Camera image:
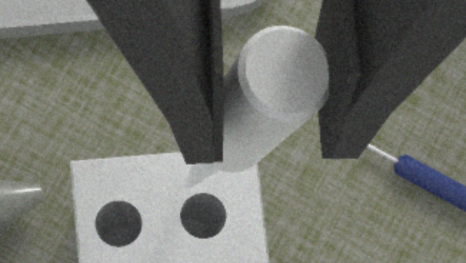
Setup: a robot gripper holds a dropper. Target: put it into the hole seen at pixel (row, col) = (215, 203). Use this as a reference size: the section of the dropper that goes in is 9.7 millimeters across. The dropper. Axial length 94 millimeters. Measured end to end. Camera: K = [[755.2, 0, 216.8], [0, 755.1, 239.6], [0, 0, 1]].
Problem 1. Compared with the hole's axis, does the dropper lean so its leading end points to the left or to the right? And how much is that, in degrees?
left, 6.3°

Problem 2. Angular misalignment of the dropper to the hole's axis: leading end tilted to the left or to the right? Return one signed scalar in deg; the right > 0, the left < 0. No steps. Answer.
-6.3

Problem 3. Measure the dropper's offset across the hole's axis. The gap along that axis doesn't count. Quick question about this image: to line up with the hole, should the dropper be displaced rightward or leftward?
It should be displaced rightward.

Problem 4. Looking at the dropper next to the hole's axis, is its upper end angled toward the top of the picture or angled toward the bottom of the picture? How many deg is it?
up, 0.8°

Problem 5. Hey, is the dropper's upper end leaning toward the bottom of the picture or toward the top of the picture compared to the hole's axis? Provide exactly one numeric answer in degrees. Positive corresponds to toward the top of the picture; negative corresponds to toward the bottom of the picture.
0.8

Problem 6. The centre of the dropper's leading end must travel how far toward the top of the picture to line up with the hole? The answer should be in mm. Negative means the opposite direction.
-7.5

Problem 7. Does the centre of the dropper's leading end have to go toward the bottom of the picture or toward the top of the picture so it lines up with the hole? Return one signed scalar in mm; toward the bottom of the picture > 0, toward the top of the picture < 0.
7.5

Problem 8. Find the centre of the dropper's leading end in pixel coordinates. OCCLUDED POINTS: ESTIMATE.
[186, 186]

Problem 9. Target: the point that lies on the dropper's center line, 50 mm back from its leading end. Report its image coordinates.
[225, 141]

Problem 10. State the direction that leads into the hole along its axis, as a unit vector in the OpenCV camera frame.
[-0.10, 0.11, 0.99]

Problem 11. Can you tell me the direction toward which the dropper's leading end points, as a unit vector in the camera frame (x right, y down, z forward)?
[-0.20, 0.12, 0.97]

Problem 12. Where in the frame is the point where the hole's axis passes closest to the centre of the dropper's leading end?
[204, 213]

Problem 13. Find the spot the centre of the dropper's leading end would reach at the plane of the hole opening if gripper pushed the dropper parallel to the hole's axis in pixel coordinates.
[185, 189]
